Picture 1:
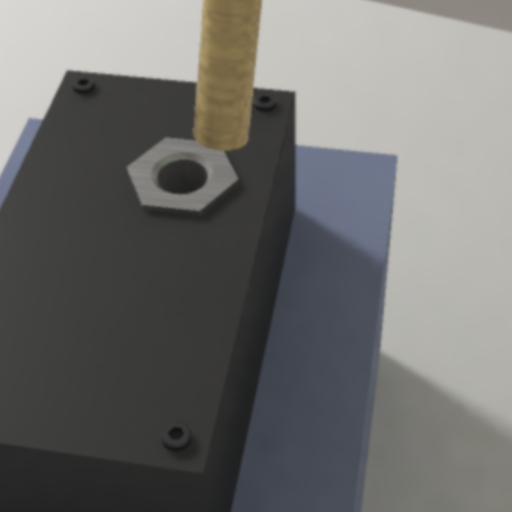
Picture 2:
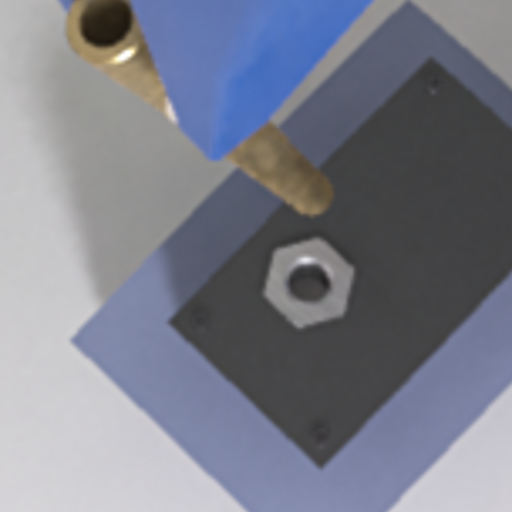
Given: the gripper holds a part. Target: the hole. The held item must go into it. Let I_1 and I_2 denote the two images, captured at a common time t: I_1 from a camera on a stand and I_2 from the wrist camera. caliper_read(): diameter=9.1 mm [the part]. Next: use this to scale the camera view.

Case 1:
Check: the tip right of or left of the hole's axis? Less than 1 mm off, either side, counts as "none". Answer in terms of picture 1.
right
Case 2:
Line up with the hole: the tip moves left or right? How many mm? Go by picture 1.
7.3 mm left
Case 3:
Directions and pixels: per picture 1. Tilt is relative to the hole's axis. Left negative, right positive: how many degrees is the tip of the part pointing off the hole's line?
-7°
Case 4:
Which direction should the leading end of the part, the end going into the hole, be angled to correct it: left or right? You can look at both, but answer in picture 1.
right
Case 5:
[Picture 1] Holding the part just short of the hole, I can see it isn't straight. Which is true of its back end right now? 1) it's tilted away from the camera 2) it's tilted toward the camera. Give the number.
1
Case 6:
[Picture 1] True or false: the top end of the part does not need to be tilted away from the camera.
True
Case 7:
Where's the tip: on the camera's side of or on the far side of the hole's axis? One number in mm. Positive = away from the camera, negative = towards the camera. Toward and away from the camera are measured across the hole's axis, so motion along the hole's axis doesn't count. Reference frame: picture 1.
-14.1
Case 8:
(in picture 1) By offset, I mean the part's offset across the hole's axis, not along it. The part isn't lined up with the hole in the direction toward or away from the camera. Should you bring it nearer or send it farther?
Farther
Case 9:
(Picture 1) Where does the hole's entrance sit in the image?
(182, 173)
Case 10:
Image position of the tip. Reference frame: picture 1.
(220, 135)
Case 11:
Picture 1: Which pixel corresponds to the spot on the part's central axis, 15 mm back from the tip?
(227, 55)
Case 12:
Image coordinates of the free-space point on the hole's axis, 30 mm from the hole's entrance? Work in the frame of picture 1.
(170, 44)
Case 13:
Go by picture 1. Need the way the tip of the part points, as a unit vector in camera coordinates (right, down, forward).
[-0.08, 0.83, 0.55]
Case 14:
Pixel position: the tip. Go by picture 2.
(311, 193)
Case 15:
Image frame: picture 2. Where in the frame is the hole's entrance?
(309, 282)
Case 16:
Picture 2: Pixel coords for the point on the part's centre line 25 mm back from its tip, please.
(289, 174)
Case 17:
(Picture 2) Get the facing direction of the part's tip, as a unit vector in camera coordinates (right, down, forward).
[0.32, -0.12, 0.94]
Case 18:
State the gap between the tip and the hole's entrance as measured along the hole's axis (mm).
21.0
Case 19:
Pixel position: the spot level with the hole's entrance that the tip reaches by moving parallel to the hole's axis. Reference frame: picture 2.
(310, 214)
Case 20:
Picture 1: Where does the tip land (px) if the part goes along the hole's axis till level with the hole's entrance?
(225, 223)
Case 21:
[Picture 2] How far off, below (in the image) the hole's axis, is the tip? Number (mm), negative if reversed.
-15.9
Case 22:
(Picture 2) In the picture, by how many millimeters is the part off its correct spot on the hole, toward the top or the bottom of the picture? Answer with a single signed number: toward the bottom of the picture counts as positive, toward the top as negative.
-15.9 mm
